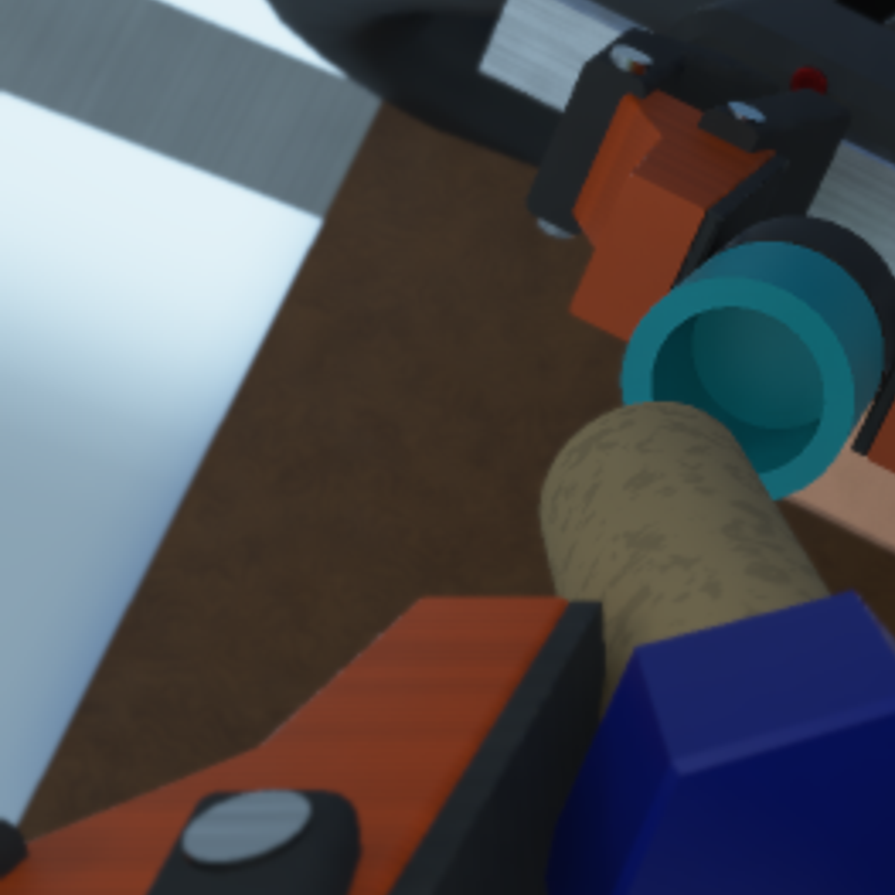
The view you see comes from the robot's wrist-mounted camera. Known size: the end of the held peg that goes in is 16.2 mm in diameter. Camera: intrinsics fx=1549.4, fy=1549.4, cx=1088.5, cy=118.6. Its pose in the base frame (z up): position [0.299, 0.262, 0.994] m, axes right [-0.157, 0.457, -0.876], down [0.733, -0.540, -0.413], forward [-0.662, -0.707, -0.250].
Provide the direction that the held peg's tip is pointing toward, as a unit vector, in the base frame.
[-0.64, -0.74, 0.19]
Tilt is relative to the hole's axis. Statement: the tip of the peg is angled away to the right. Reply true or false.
false
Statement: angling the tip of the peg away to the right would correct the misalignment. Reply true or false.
true
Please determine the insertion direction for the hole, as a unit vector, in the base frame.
[-0.80, -0.55, -0.25]
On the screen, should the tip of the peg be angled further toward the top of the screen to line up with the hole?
Yes
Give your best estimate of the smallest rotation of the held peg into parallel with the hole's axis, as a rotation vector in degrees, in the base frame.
[17, -19, -15]
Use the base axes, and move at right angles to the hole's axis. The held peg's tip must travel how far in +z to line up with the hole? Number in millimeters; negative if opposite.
0
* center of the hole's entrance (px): x=737, y=391
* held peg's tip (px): x=647, y=500
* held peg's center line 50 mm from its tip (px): x=799, y=868
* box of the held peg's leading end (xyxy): [539, 401, 750, 597]
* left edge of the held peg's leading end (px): x=540, y=517
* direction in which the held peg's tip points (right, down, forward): [-0.41, -0.15, 0.90]
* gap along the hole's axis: 24 mm
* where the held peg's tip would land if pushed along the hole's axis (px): x=741, y=391
